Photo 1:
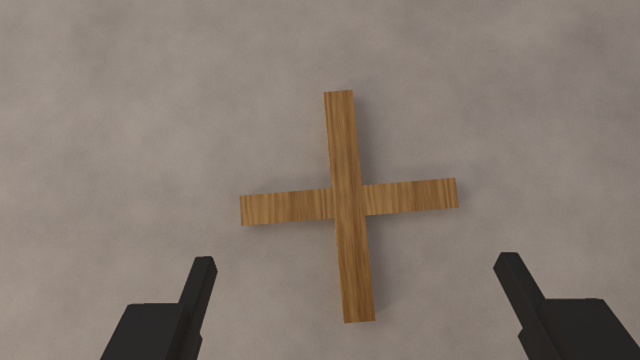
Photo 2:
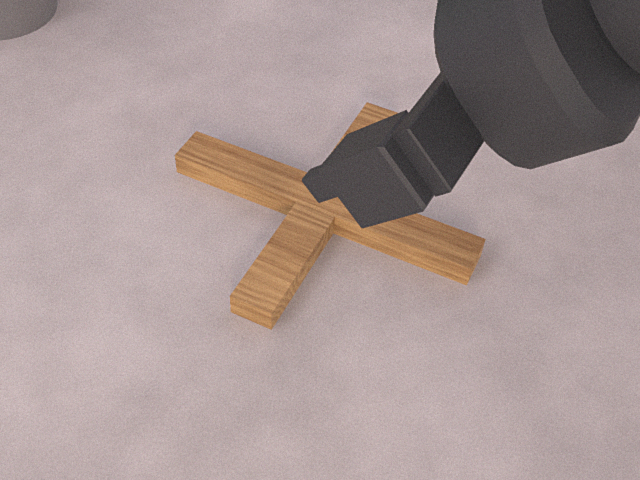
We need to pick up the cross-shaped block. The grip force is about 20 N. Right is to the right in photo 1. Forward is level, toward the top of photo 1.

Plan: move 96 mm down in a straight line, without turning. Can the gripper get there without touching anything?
No
